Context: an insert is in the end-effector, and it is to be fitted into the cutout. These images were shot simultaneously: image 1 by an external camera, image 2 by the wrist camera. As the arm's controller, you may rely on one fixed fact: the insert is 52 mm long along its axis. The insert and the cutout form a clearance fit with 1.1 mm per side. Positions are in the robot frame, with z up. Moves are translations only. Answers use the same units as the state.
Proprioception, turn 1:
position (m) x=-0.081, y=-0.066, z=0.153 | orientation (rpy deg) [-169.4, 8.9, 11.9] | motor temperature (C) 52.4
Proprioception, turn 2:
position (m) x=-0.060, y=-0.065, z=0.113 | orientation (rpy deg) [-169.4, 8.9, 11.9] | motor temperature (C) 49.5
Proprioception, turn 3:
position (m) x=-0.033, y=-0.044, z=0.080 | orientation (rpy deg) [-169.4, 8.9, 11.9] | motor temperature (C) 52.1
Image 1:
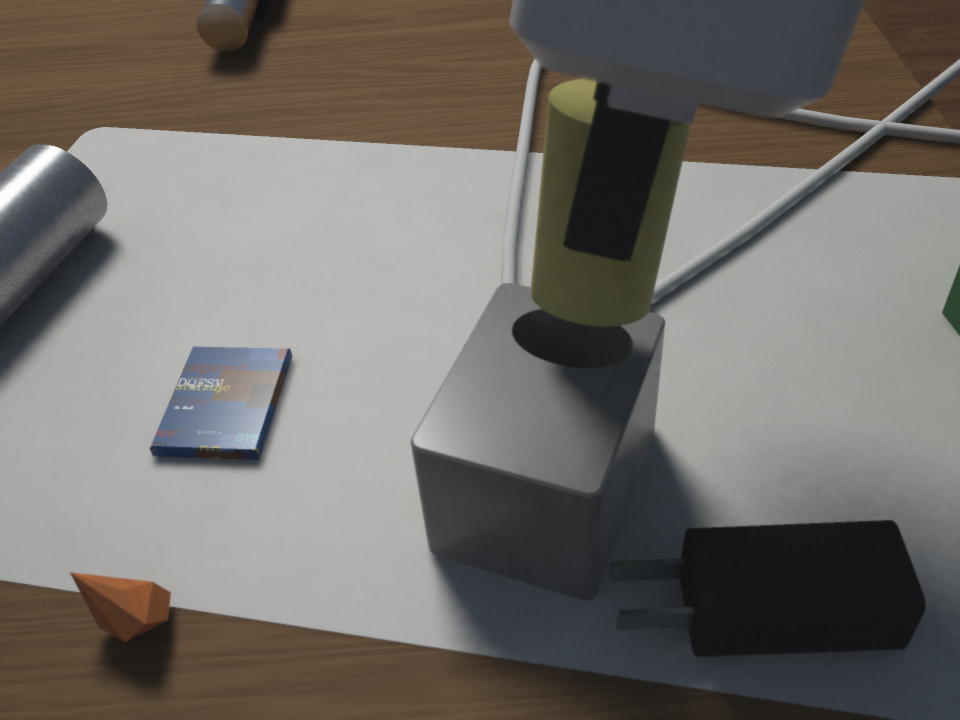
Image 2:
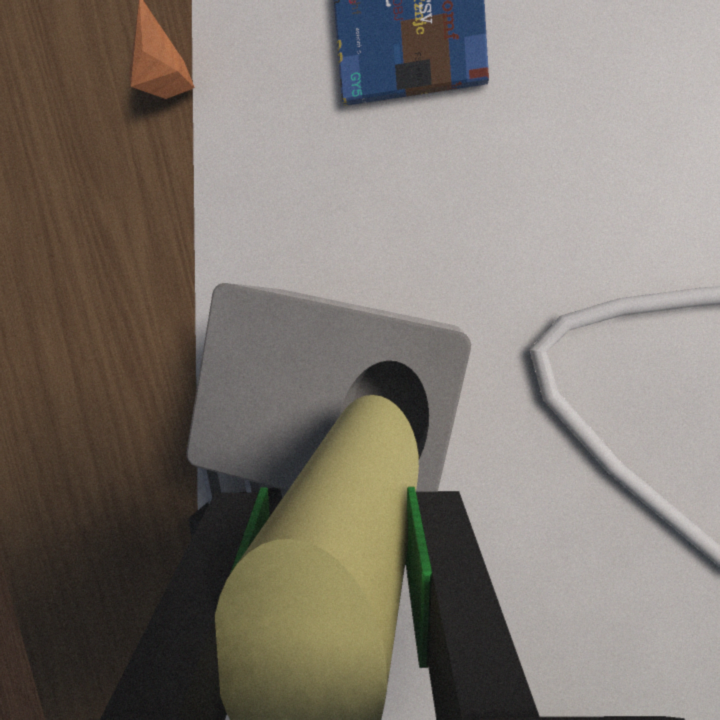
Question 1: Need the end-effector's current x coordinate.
-0.033
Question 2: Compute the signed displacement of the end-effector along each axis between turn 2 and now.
x=0.027, y=0.021, z=-0.033
